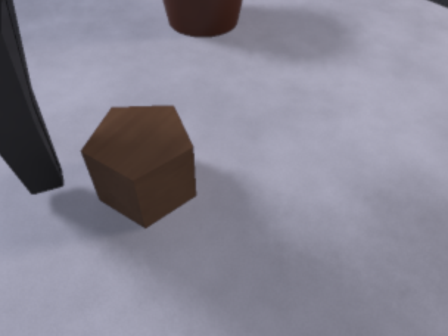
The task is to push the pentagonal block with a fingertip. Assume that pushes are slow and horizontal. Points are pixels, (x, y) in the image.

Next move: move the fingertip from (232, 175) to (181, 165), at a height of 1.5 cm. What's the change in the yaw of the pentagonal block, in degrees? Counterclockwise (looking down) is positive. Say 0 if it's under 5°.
0
